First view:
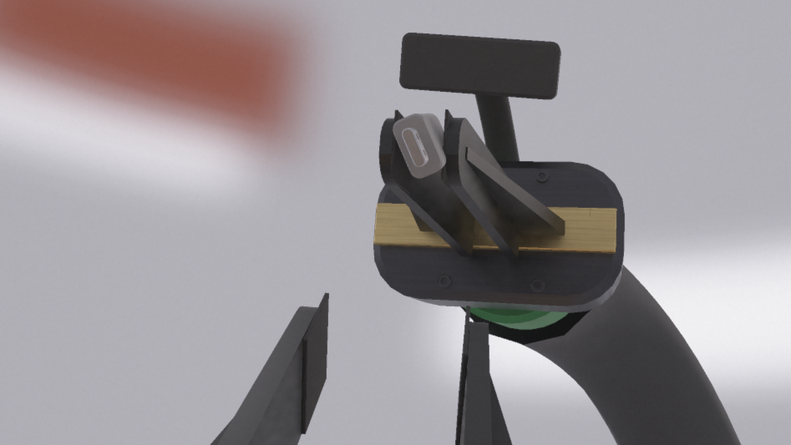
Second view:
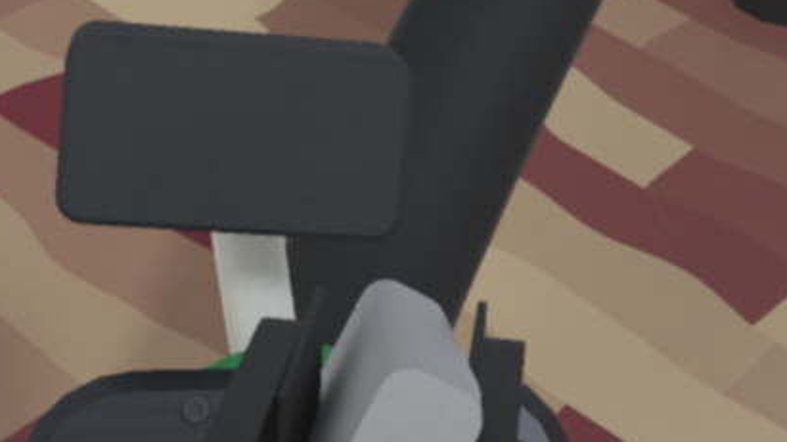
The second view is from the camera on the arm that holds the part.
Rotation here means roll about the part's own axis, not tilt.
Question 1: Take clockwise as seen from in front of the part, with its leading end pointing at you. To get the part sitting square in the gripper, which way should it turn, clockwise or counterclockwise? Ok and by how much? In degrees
23.1° clockwise
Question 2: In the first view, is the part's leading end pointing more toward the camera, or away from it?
Toward
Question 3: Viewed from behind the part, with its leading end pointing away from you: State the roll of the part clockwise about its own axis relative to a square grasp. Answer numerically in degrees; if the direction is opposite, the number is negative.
23.1
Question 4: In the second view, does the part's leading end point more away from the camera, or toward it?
Away
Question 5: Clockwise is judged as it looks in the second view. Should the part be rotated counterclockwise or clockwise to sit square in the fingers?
Counterclockwise
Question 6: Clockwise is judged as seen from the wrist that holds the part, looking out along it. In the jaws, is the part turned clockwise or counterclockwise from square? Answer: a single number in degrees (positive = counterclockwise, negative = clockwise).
-23.1
